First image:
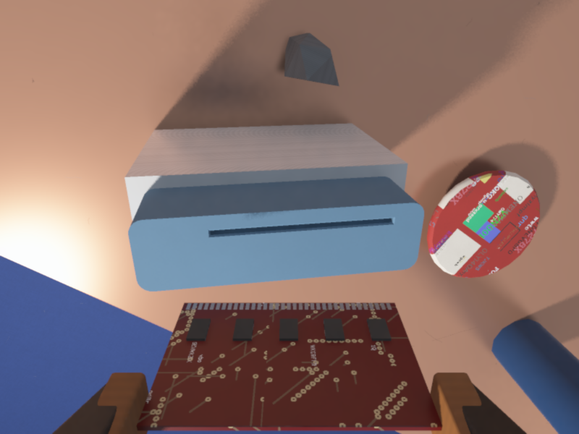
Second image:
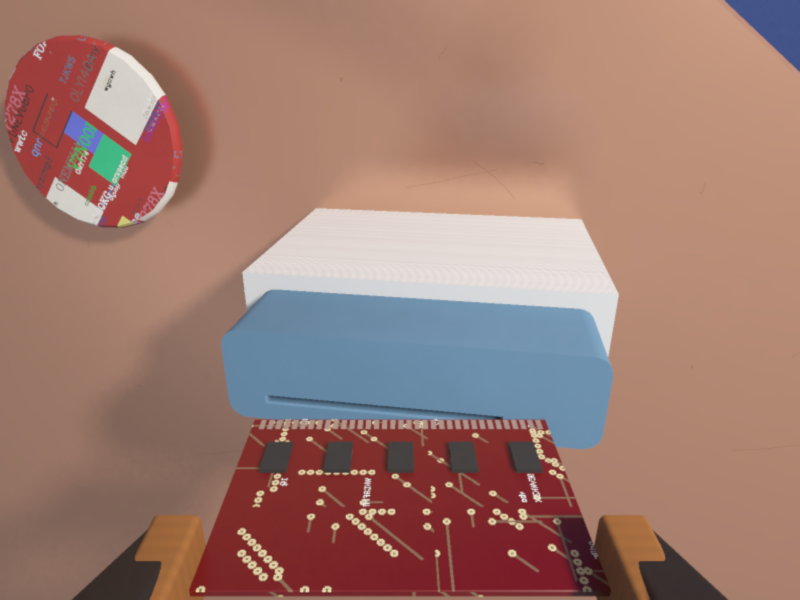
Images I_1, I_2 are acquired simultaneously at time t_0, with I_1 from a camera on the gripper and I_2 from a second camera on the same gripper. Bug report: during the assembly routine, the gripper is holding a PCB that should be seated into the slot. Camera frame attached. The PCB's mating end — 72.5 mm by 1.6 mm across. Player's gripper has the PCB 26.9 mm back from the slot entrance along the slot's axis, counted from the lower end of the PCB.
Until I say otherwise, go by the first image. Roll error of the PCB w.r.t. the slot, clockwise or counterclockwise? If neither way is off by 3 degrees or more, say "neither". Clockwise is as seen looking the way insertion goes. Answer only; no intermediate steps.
neither
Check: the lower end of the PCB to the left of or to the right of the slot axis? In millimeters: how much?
Left, 14.4 mm
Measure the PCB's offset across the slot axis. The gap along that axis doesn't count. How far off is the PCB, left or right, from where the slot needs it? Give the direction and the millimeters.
14.4 mm left
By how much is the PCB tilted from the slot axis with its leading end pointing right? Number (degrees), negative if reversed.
8
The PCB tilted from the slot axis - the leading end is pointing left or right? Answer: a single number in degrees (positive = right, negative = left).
8
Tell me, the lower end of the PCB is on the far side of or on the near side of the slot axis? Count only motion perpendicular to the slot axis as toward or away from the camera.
Far side
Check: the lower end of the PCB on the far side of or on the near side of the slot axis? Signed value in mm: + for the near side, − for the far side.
-12.4
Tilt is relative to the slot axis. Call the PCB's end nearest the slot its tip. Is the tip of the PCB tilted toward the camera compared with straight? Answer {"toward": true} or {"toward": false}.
{"toward": false}
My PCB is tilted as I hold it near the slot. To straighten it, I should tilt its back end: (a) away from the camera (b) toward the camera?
a
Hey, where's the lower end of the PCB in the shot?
(289, 304)
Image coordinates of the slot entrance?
(304, 227)
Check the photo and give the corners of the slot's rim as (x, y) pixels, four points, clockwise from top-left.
(213, 231), (390, 218), (390, 223), (213, 235)
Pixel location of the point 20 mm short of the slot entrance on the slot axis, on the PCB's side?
(315, 252)
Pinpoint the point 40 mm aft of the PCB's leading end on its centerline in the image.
(289, 398)
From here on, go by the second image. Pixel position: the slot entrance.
(380, 409)
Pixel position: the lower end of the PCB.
(399, 421)
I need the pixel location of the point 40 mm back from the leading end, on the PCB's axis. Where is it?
(399, 552)
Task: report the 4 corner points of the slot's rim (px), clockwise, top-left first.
(270, 397), (497, 417), (496, 423), (271, 402)
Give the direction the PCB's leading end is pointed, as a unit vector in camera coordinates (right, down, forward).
[0.00, -0.41, 0.91]
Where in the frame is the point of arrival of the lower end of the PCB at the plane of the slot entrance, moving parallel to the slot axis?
(414, 367)
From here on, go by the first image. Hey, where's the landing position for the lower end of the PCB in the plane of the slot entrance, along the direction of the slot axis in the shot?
(279, 264)
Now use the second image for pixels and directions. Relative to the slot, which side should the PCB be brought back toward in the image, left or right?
Left
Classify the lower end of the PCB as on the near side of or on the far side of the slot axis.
Near side
